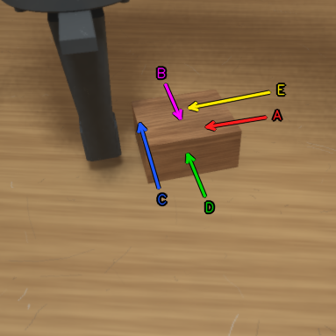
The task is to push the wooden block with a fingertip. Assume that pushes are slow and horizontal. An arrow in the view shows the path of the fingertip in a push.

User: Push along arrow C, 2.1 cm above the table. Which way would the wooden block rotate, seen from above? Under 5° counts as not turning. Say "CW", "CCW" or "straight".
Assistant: CW
